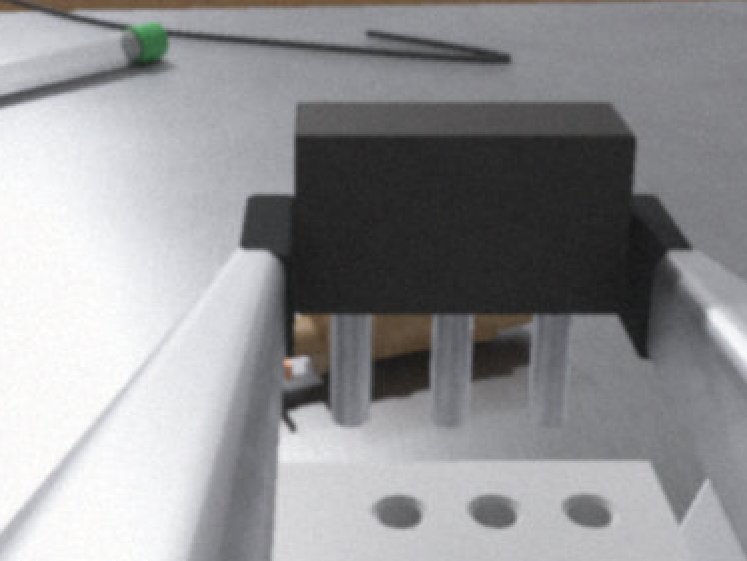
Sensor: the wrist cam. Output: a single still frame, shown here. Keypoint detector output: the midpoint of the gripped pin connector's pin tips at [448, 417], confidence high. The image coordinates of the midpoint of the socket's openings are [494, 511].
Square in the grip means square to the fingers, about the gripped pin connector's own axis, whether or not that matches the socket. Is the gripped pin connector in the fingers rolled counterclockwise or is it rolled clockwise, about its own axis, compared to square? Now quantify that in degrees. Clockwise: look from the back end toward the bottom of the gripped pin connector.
0.0 deg
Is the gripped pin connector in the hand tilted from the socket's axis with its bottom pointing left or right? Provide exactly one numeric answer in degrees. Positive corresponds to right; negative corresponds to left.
0.0
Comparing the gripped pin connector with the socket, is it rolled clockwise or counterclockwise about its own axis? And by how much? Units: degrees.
0.4 deg clockwise
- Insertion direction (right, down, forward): [0.00, 0.95, 0.31]
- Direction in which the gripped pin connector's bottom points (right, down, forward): [0.00, 0.95, 0.31]
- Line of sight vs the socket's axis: 54.7 deg
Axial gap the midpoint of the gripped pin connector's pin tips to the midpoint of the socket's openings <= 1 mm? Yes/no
No
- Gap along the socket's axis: 13.4 mm
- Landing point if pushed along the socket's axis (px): [445, 510]
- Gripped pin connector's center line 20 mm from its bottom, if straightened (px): [454, 268]
